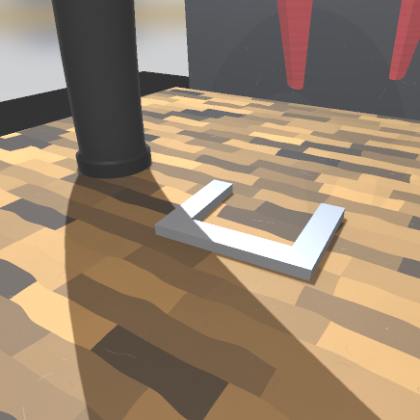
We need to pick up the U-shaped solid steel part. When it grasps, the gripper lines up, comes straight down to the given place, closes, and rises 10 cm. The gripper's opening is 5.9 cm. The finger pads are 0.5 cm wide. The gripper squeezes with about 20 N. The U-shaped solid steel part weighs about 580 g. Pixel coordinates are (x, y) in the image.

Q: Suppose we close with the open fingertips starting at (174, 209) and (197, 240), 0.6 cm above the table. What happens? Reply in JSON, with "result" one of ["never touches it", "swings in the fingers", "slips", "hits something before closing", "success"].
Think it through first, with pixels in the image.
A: Way in: a finger hits the U-shaped solid steel part at (199, 235).
Answer: {"result": "hits something before closing"}
